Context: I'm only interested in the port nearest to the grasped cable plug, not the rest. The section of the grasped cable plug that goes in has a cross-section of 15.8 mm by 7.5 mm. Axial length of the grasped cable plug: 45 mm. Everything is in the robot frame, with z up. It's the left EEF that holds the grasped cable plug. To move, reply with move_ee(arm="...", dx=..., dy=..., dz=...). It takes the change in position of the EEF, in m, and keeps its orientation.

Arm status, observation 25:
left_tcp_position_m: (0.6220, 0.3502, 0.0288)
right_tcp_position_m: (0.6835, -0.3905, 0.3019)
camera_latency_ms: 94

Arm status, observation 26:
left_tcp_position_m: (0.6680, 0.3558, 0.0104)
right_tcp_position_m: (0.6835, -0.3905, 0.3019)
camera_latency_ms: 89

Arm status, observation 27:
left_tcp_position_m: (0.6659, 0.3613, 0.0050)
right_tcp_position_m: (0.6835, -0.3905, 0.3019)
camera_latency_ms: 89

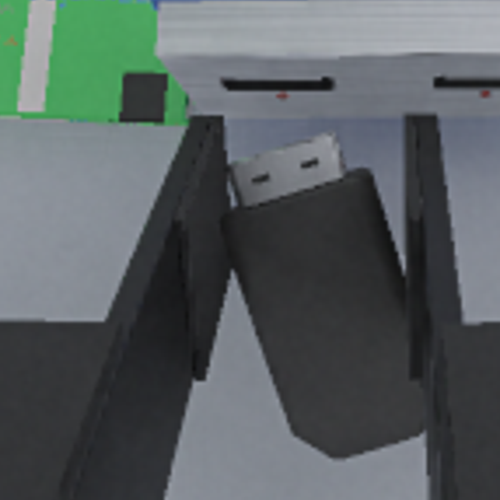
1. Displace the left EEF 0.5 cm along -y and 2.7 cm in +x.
move_ee(arm="left", dx=0.0270, dy=-0.0050, dz=0.0000)
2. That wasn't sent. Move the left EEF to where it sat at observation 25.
move_ee(arm="left", dx=-0.0439, dy=-0.0111, dz=0.0238)
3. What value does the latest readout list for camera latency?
89 ms
